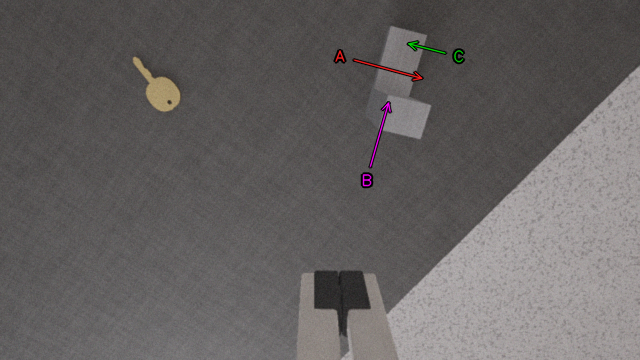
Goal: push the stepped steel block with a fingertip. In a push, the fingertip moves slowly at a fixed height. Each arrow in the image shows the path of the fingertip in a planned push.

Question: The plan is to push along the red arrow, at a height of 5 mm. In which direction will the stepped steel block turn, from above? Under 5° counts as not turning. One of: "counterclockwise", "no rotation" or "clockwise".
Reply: clockwise
